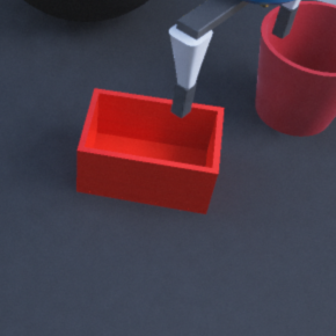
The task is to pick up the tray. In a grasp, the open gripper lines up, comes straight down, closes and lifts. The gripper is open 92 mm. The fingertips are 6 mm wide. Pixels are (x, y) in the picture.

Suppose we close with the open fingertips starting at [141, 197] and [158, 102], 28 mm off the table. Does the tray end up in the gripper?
Yes.
